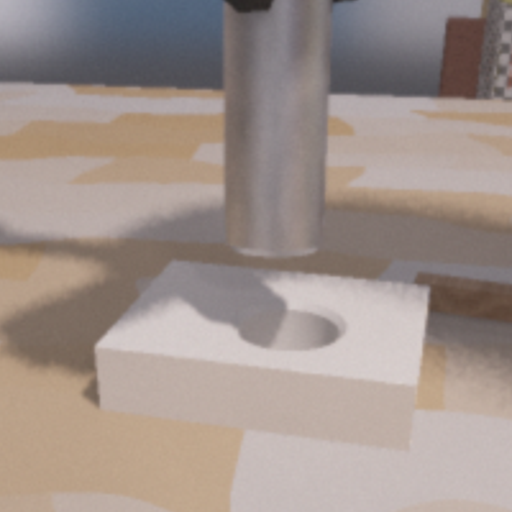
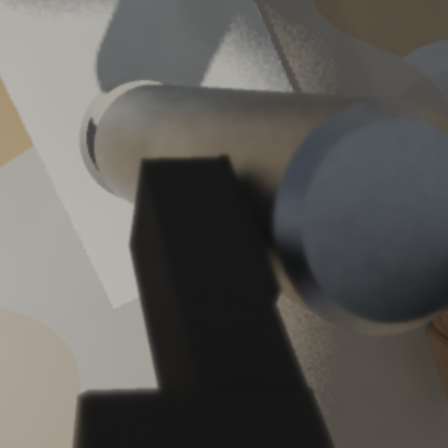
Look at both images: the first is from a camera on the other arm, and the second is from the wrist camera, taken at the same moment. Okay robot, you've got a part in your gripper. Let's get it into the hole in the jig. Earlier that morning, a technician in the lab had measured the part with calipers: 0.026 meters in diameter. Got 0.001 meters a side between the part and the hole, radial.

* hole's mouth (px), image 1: [289, 324]
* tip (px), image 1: [274, 248]
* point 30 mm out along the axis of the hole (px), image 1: [292, 220]
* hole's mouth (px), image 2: [144, 138]
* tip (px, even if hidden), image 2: [150, 144]
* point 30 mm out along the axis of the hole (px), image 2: [174, 166]
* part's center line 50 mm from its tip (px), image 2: [266, 180]
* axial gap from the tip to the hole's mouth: 22.5 mm
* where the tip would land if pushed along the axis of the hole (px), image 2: [131, 125]
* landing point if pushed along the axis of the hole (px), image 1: [272, 325]
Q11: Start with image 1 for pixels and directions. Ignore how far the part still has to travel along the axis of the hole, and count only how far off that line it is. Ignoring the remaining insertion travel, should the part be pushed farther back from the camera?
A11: Yes.
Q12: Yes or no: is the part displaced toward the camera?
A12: Yes
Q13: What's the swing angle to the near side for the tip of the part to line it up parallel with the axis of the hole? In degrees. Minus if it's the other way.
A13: -9
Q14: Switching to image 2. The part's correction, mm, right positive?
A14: 3.4 mm
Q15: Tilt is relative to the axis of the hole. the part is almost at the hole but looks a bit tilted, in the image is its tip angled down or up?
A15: its tip is angled down.
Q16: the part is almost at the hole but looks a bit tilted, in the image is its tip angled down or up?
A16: its tip is angled down.
